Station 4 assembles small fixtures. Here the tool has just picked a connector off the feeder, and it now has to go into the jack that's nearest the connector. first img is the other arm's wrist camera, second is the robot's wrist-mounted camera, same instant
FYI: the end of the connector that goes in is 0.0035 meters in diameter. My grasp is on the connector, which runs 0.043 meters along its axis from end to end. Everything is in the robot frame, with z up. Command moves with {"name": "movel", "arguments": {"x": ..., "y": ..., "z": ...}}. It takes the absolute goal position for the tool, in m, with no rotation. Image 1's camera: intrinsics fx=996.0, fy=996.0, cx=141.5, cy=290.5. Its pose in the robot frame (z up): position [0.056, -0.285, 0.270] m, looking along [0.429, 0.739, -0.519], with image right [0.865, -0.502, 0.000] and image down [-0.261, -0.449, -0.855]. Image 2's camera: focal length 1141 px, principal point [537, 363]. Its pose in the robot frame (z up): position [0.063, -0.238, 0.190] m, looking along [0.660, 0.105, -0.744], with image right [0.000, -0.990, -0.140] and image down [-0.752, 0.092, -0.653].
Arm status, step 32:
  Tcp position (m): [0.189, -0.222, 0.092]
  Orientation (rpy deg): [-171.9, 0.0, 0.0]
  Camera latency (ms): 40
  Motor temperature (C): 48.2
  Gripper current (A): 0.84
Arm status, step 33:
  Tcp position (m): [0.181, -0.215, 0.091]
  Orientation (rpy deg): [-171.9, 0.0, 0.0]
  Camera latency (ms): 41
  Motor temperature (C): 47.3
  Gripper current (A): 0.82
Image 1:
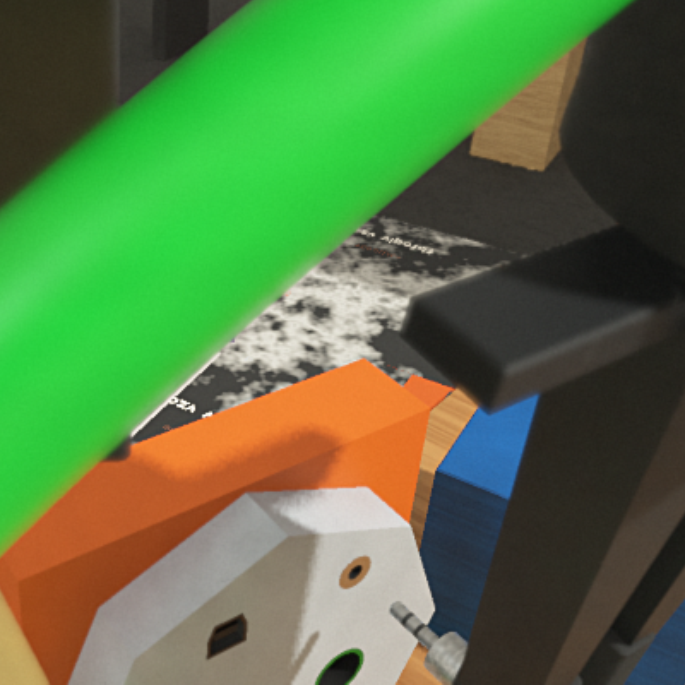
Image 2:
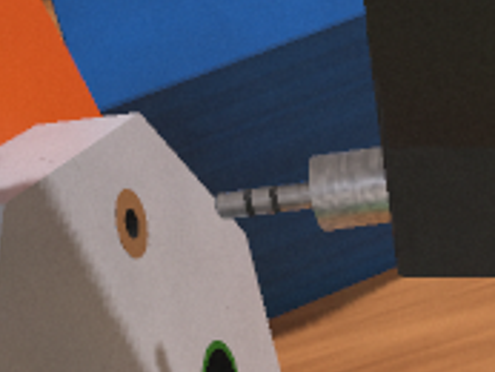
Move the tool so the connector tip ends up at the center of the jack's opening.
{"name": "movel", "arguments": {"x": 0.181, "y": -0.202, "z": 0.090}}
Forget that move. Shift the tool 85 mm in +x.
{"name": "movel", "arguments": {"x": 0.266, "y": -0.215, "z": 0.091}}
